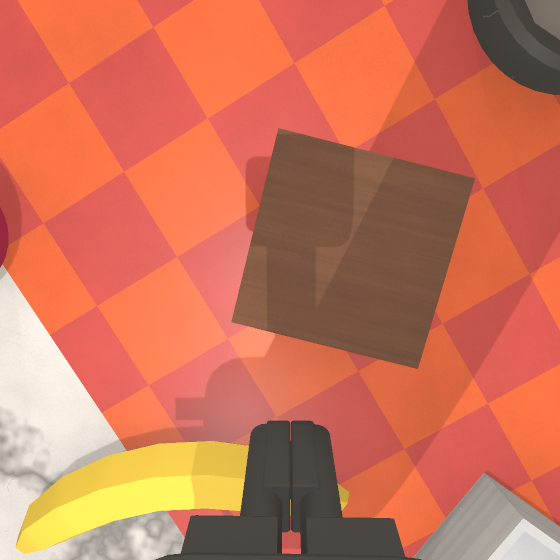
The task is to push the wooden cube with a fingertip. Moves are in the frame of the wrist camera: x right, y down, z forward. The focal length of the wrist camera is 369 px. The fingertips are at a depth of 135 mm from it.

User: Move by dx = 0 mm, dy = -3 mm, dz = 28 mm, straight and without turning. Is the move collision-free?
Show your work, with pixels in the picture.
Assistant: Path of the gripper's tip: (290, 441) to (289, 407)
Height above the table: 41 mm to 13 mm
Nothing is in the way.
Answer: Yes.
